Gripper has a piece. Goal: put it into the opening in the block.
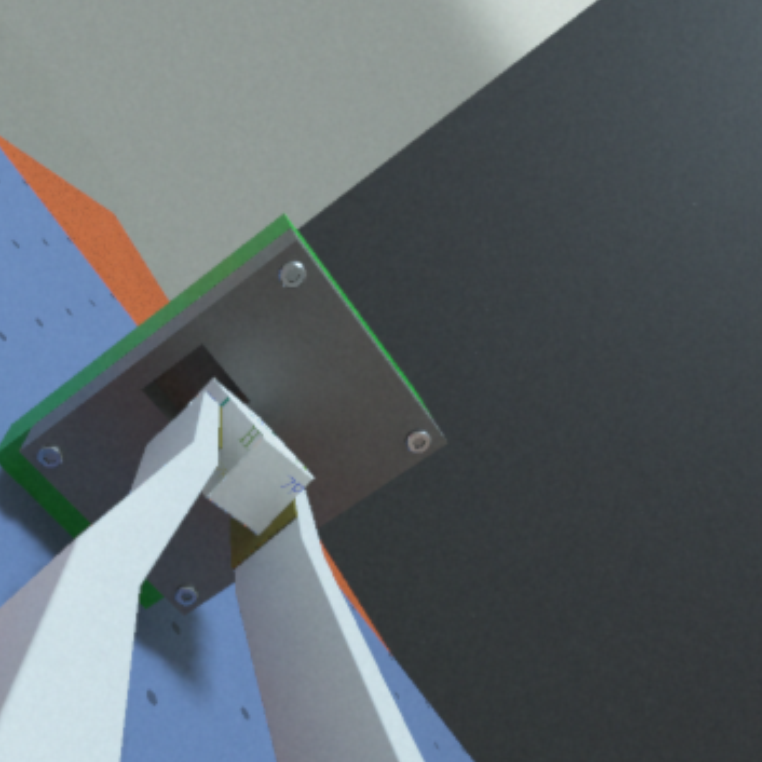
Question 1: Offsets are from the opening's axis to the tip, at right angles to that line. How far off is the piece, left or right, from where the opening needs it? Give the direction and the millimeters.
4.0 mm right
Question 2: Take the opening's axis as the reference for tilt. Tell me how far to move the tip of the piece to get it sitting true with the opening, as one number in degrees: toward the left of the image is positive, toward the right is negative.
-20°
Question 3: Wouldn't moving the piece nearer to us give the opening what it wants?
Yes
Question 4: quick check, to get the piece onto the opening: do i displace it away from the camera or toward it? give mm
toward the camera, 4.6 mm
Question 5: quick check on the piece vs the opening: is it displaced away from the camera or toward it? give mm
away from the camera, 4.6 mm
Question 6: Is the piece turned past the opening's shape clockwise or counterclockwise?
counterclockwise
